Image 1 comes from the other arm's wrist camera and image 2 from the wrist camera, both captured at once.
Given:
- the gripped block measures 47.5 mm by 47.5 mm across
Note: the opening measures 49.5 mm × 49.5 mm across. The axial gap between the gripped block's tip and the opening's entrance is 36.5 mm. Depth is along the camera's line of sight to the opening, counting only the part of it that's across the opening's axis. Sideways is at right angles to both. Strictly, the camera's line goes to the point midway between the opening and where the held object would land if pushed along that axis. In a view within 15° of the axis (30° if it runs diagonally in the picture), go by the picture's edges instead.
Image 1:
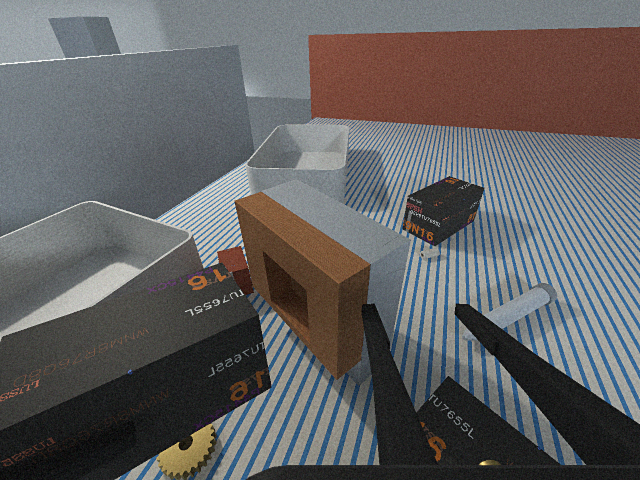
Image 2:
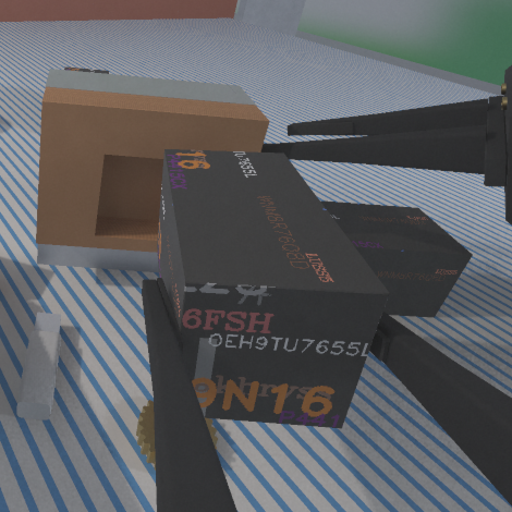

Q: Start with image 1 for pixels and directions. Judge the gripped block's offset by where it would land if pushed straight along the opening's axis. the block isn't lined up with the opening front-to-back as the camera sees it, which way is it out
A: forward, toward the camera
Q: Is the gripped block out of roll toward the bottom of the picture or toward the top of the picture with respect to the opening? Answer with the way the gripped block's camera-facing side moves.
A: Up
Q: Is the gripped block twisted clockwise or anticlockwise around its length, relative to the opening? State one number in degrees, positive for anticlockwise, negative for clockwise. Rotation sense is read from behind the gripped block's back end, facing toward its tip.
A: 5
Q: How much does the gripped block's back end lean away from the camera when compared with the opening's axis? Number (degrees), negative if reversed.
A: 1
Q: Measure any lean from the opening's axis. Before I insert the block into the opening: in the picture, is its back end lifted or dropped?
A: Lifted
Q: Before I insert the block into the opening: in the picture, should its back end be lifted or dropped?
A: Dropped
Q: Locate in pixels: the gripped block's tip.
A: [246, 322]
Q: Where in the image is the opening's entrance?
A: [285, 296]
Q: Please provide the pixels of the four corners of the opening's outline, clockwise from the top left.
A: [262, 249], [306, 290], [310, 343], [271, 301]
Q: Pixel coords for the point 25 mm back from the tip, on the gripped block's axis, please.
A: [195, 345]
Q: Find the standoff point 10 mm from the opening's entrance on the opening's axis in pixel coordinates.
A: [273, 303]
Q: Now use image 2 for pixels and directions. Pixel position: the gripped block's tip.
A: [216, 202]
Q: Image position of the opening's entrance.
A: [146, 200]
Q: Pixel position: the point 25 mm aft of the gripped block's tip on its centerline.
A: [226, 233]
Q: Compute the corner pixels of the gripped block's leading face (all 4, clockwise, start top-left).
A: [164, 148], [283, 152], [264, 251], [156, 246]
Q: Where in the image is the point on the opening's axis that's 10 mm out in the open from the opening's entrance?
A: [148, 211]
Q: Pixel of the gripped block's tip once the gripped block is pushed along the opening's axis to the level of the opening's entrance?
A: [199, 163]
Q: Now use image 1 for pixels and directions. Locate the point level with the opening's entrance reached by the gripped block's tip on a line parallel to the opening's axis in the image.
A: [304, 288]
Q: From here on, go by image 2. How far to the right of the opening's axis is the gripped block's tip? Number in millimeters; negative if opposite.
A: 30.6
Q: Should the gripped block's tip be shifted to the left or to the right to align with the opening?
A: Left
